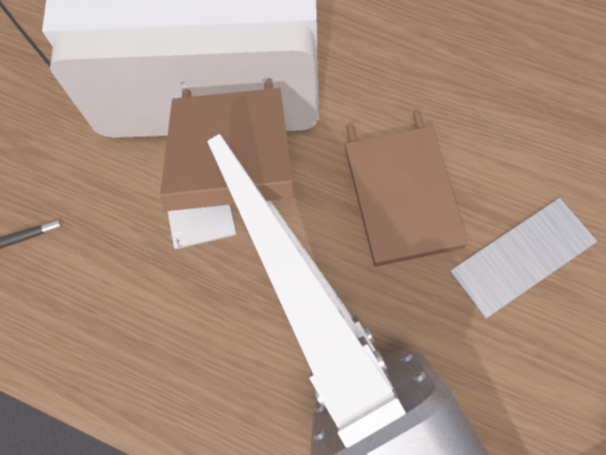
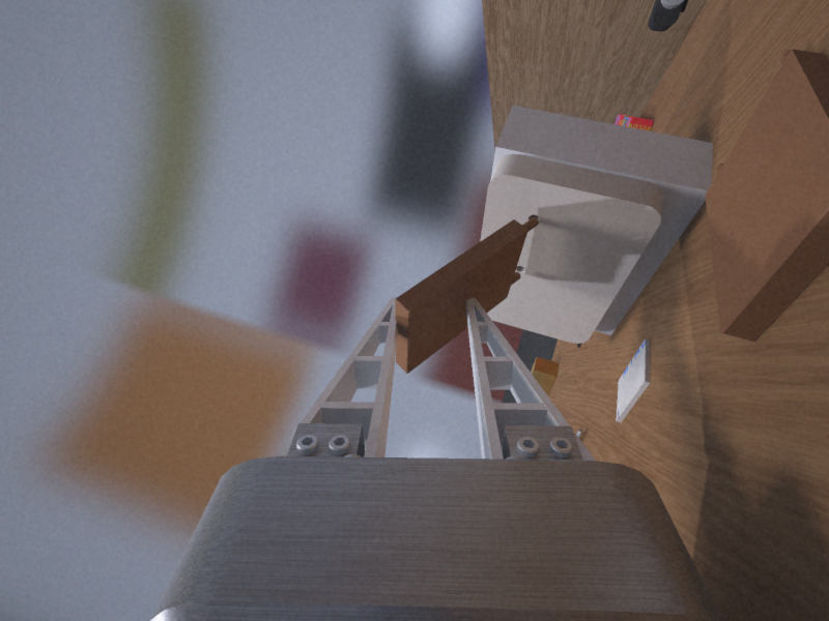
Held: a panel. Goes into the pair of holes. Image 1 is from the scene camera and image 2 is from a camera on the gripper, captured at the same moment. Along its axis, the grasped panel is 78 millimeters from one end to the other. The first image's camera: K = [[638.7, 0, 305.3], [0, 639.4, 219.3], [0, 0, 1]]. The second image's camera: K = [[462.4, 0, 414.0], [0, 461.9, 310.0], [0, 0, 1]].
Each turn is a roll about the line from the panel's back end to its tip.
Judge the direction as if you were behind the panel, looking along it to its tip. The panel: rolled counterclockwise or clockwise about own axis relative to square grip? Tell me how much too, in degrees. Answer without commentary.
Clockwise, 5°

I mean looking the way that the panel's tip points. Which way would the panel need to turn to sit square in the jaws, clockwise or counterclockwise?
Counterclockwise
